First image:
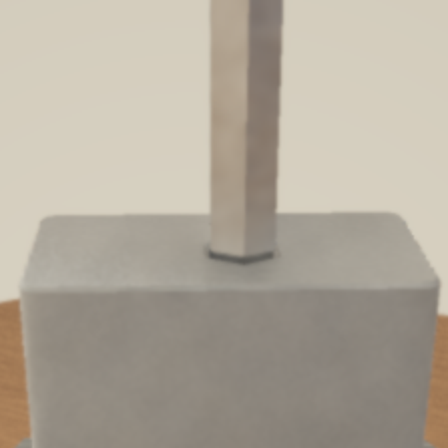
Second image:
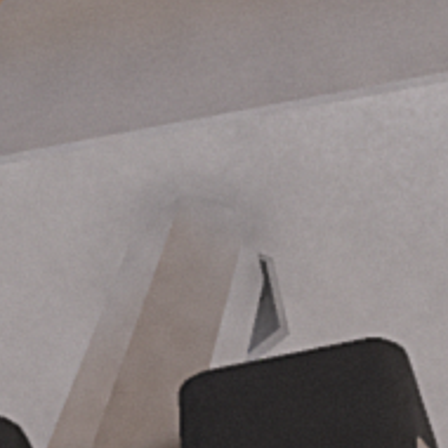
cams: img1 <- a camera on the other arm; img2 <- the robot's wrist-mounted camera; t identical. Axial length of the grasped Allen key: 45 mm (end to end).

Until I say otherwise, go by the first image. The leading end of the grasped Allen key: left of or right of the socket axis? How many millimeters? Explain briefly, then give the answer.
Tip at (241, 248), socket at (241, 250)
Gap along the axis ≈ 1.4 mm
Pushed straight in, it lands at (241, 261)
Its miss has a component of 0.2 px right
Scale that way ≈ 9.46 px/mm
Offset = 0.2 / 9.46 = 0.0 mm
=> 0.0 mm

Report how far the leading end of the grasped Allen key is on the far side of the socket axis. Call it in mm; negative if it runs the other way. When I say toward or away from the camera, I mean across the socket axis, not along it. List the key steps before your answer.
The first image: tip at (241, 248), socket at (241, 250)
The second image: tip at (199, 255), socket at (211, 308)
Let g be the gap along the axis, d the offset away from the first image's camera, and s the offset to the right in the first image
s ≈ 0.0 mm
In the first image it looks 0.2 mm out along the axis: 0.95 g + 0.32 d = 0.2
In the second image it looks -2.7 mm out along the axis: 0.36 g + 0.86 d + 0.36 s = -2.7
Solving: g = 1.5 mm, d = -3.8 mm
=> -3.8
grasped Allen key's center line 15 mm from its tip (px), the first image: (244, 99)
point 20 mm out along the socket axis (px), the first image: (244, 54)
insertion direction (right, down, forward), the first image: [0.00, 0.87, 0.50]
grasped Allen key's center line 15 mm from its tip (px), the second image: (168, 351)
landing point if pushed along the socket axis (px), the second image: (201, 247)

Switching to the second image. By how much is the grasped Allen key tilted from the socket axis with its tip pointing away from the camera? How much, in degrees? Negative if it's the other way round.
0
